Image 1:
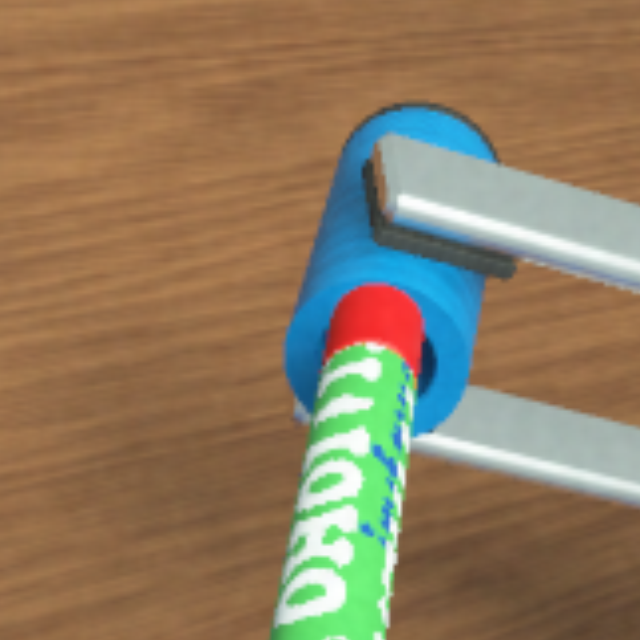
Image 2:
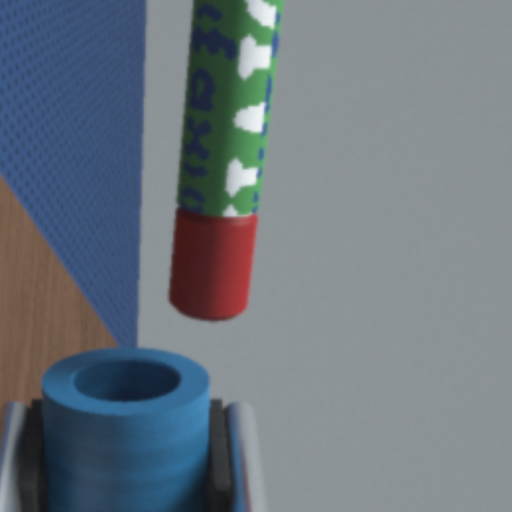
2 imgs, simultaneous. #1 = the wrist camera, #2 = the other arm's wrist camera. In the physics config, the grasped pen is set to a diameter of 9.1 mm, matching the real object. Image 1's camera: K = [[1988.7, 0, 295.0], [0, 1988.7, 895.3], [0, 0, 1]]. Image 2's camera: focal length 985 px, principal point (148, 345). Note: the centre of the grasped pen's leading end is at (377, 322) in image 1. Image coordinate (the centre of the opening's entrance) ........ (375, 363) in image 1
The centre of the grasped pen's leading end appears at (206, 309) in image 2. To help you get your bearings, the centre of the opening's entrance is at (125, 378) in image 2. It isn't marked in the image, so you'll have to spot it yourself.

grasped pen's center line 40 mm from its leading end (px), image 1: (340, 560)
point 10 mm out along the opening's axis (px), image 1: (362, 419)
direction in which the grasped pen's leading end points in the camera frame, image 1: [0.11, -0.70, 0.71]
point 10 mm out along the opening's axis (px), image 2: (124, 296)
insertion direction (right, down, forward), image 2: [0.00, 0.93, 0.37]
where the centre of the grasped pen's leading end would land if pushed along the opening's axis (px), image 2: (205, 370)
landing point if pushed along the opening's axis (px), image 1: (387, 281)

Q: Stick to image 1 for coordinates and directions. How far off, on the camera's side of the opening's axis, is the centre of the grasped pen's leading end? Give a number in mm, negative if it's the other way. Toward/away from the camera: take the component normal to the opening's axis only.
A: 9.6

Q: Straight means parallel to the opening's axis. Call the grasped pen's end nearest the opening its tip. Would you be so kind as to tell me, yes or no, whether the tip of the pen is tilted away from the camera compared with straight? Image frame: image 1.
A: Yes

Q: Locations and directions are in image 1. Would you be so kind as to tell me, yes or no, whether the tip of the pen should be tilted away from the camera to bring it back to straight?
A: No

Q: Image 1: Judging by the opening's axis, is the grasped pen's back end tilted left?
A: no

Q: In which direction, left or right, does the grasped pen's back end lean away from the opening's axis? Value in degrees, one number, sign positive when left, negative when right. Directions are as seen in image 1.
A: -2

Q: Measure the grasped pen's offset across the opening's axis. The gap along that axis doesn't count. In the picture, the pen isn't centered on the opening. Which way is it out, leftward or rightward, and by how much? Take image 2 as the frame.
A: Rightward, 9.3 mm

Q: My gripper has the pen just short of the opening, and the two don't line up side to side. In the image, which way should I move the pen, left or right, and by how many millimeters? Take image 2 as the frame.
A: Left, 9.3 mm

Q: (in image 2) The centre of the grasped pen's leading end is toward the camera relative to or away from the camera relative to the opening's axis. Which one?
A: away
